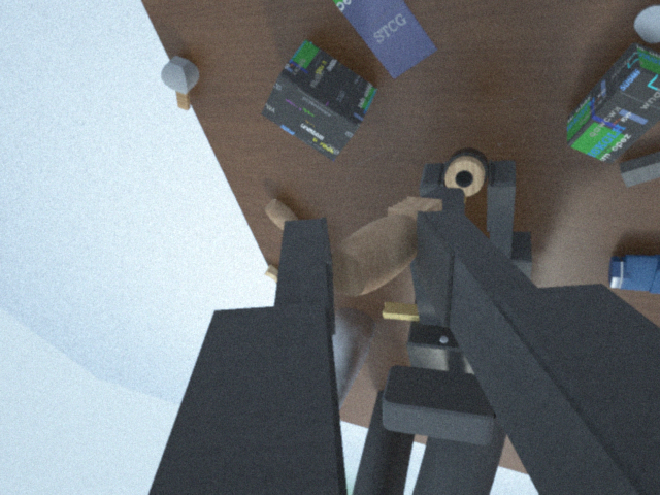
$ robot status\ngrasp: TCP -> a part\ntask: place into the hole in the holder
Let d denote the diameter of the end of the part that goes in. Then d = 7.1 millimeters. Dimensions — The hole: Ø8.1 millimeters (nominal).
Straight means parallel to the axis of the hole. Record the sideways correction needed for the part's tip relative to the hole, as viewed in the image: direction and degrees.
Left, 18°
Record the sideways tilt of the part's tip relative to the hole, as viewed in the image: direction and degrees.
Right, 18°
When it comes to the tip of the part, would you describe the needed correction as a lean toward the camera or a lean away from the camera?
Away
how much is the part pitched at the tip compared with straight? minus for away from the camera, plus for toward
+5°
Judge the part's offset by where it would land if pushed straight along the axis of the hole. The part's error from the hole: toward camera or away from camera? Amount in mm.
Toward camera, 1.6 mm.
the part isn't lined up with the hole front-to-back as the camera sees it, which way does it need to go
back, away from the camera
